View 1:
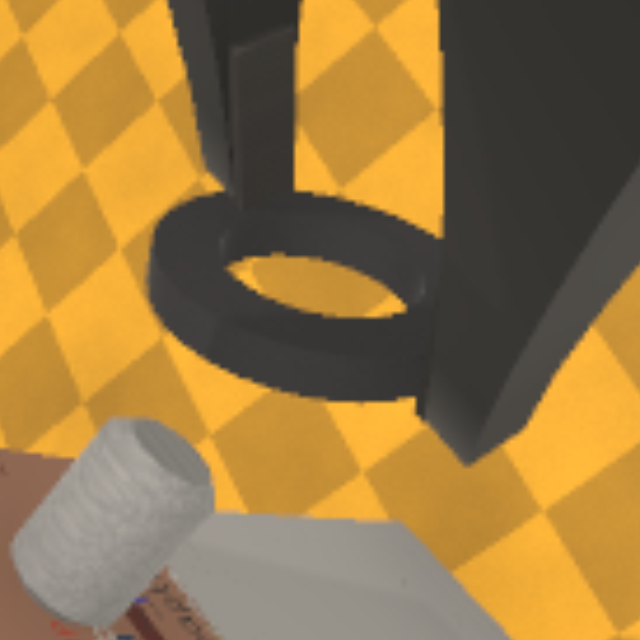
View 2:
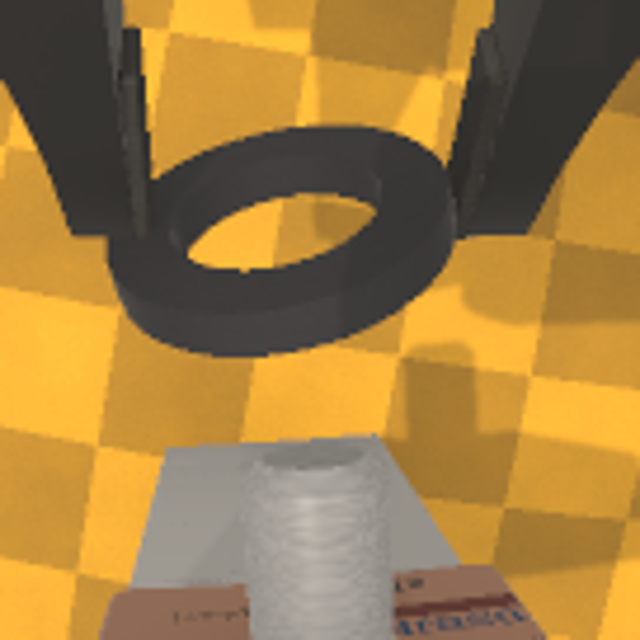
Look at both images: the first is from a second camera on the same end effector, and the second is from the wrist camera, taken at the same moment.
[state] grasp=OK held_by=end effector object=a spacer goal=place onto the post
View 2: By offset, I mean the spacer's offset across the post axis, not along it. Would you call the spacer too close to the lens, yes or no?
No
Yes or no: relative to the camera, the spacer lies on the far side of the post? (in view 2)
Yes
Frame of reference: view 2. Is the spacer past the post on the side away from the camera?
Yes
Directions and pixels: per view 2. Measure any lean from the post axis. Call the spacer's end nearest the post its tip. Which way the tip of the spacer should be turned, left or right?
It should be turned to the left.
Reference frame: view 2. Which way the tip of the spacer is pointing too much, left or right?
It points too much to the right.
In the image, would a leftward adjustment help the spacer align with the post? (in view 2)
No
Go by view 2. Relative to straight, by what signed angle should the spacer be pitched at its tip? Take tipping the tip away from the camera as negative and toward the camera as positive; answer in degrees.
+29.8°
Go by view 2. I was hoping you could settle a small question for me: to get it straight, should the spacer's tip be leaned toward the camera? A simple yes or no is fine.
Yes
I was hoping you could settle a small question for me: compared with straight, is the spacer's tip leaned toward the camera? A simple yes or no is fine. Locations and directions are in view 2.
No
